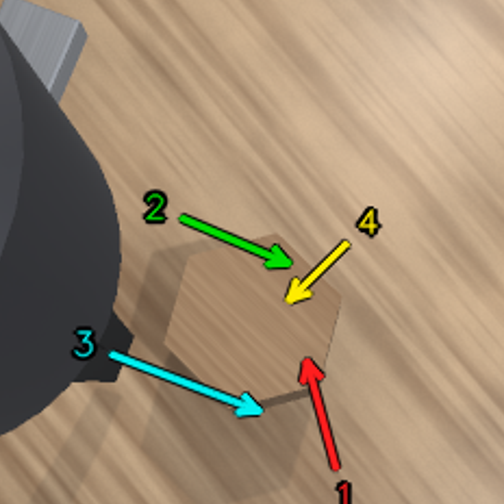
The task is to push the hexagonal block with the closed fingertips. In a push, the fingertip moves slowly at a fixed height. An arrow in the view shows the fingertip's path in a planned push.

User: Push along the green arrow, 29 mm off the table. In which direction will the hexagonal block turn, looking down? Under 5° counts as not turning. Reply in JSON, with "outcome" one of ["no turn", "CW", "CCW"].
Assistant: {"outcome": "CW"}
